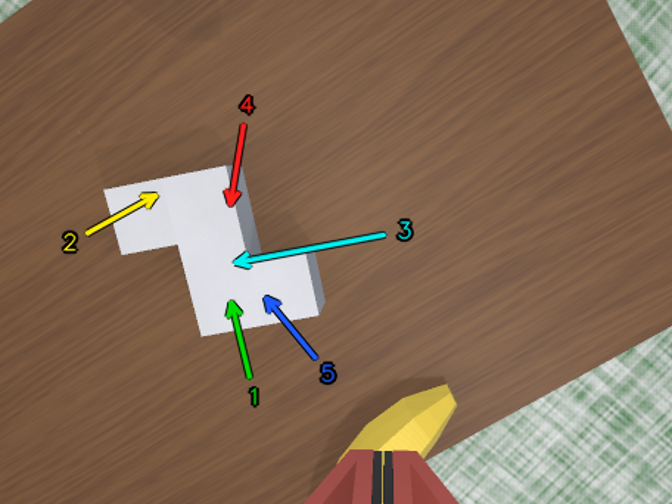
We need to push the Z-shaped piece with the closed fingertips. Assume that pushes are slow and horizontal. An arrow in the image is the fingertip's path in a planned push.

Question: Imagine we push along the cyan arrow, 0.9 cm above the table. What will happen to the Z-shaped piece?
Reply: It slides, and turns clockwise by about 25° (seen from above).
